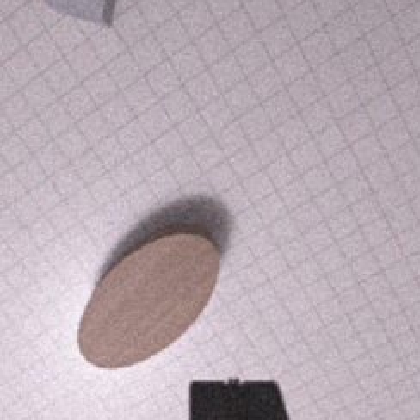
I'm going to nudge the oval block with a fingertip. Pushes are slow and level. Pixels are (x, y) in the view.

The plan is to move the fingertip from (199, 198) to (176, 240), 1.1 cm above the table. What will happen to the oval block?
It slides along with almost no turn.

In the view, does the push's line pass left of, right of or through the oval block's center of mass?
Through it

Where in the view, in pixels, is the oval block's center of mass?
(148, 296)

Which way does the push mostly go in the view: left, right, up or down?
down
